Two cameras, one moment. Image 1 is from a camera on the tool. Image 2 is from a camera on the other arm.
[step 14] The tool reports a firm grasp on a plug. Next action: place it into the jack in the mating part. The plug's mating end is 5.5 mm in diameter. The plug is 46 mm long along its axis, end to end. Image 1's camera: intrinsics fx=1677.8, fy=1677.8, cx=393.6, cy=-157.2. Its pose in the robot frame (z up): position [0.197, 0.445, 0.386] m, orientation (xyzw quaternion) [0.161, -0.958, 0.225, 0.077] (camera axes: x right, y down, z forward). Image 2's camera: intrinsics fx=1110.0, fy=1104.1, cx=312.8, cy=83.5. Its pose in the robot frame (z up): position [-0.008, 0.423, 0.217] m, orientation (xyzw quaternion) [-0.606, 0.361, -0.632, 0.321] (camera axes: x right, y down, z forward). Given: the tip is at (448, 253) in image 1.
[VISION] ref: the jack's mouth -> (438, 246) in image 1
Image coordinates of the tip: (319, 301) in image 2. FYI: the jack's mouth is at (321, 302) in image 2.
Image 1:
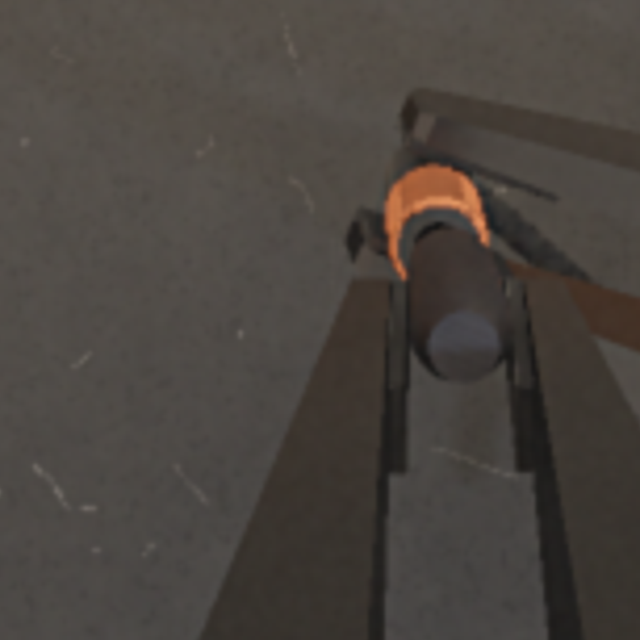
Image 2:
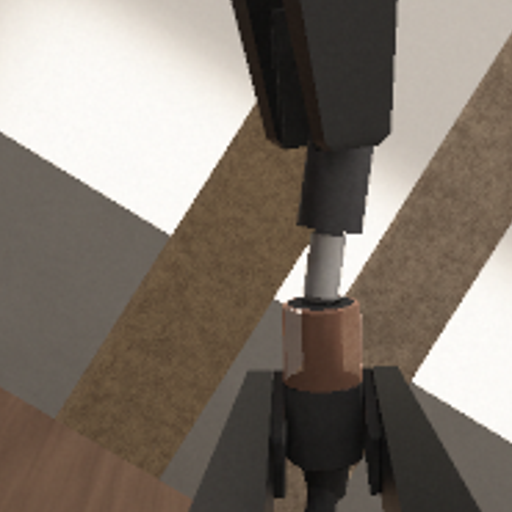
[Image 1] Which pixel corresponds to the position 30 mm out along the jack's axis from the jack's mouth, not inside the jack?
(455, 357)
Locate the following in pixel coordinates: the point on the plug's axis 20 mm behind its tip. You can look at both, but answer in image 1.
(454, 289)
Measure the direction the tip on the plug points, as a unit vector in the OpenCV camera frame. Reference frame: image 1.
[0.00, 0.05, 1.00]
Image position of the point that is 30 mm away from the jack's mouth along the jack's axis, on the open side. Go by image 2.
(315, 107)
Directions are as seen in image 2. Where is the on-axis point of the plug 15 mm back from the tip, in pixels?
(332, 203)
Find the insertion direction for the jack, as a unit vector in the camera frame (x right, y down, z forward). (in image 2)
[0.03, 1.00, 0.03]
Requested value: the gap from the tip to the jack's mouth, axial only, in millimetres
0.5 mm
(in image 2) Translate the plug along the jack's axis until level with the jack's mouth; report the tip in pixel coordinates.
(319, 304)
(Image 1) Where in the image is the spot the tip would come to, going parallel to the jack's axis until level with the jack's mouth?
(447, 252)
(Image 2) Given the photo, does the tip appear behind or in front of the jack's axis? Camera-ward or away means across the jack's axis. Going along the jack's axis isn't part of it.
In front
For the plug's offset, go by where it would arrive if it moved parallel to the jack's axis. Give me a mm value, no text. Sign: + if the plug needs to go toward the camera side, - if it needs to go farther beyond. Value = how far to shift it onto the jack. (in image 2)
-1.3
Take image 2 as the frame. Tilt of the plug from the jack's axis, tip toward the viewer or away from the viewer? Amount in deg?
Toward, 6 degrees
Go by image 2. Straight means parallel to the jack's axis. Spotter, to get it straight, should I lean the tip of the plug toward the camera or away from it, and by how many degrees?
Away from the camera, 6°
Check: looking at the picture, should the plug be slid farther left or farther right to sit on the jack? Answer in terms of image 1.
Farther left
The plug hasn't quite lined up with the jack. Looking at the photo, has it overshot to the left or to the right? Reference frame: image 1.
It has overshot to the right.
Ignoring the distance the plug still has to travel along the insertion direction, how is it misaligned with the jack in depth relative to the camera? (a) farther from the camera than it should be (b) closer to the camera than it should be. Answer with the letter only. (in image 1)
a
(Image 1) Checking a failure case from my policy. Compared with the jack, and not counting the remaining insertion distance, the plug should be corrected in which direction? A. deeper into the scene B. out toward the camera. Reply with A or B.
B
